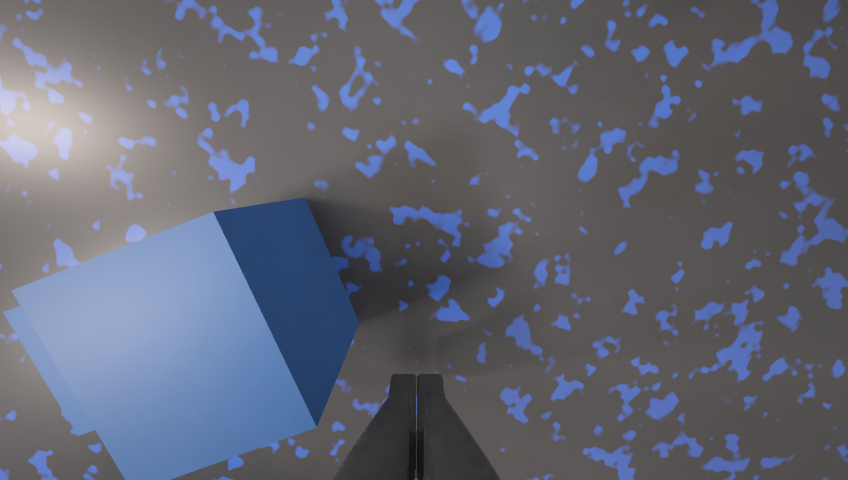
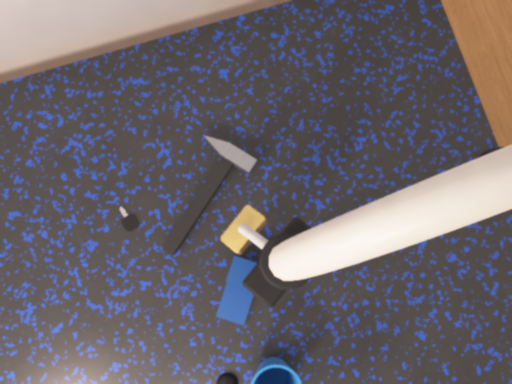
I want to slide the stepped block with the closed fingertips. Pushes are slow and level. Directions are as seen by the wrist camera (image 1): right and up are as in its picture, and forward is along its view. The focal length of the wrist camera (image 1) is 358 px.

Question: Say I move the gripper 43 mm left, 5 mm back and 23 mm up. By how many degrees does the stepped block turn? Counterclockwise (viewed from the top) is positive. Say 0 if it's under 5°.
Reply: 19
